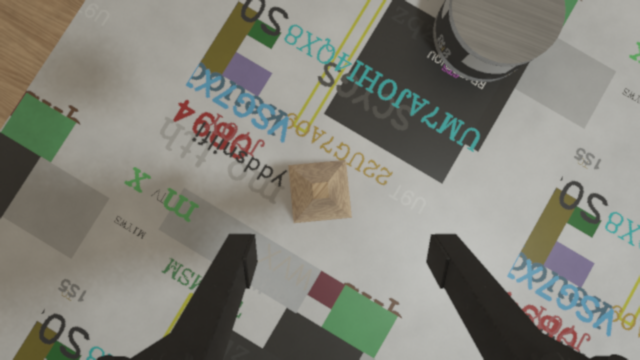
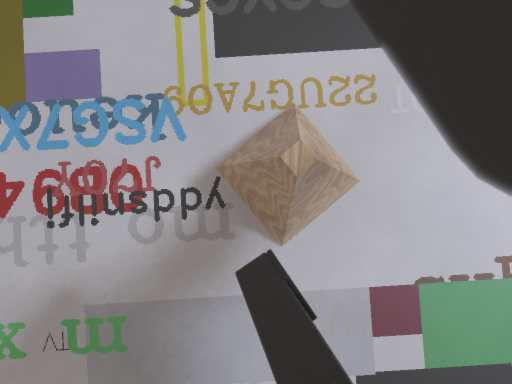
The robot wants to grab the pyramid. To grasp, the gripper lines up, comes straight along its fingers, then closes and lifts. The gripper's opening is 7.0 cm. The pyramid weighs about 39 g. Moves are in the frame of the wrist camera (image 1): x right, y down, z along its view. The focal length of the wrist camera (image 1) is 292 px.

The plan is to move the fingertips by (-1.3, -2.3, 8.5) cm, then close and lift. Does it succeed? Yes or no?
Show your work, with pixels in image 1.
Open fingertips: (264, 187) and (364, 187)
Their height above the table: 4.0 cm
Way in: clear.
The fingers overlap it by 2.6 cm from their tips.
Width at the pads: 2.6 cm
Once gripped, the pads press on it about 15° from head-on.
Weight: about 39 g
Center of mass: (320, 191)
The pads can hold that.
Answer: Yes

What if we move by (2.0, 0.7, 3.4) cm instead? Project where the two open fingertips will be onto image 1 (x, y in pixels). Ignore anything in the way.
(308, 246) and (441, 246)

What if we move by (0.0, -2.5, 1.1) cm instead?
(262, 186) and (418, 187)

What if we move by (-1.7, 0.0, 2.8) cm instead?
(234, 235) and (373, 235)

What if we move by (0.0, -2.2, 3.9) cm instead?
(273, 191) and (402, 191)
